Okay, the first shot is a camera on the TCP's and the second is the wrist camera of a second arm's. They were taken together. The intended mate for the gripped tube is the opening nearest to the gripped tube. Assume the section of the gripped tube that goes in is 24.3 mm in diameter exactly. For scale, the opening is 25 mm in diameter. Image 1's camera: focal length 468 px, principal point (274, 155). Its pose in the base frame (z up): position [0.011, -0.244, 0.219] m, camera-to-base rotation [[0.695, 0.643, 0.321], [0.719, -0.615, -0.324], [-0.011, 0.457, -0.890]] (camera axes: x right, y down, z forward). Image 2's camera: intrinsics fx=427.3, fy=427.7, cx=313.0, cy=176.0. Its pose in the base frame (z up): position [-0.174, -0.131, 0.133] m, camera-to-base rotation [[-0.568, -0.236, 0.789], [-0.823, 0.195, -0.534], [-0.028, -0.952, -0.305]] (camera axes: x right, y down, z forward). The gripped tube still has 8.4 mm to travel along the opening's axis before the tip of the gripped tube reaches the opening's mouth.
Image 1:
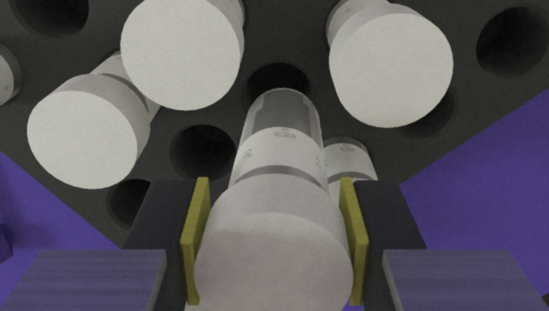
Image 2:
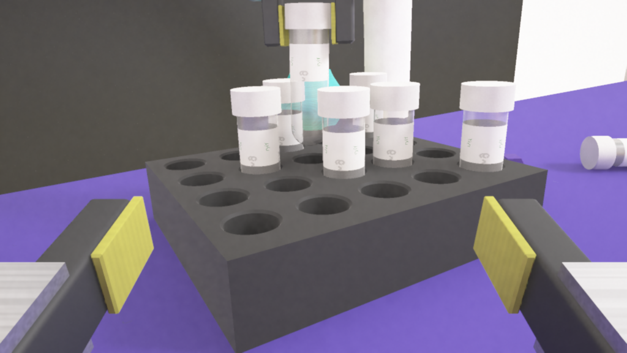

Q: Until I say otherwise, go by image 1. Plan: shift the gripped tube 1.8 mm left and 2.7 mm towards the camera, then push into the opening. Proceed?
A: Yes. It's already straight, so go ahead.
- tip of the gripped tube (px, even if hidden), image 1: (283, 112)
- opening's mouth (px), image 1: (278, 97)
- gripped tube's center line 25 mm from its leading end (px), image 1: (281, 141)
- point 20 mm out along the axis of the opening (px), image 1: (278, 118)
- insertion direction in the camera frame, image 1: [0.01, -0.46, 0.89]
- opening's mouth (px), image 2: (312, 158)
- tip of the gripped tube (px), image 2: (309, 145)
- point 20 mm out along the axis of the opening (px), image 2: (311, 128)
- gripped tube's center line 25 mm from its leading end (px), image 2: (309, 107)
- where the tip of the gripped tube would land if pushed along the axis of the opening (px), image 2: (310, 157)
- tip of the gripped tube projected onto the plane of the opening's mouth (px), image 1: (283, 104)
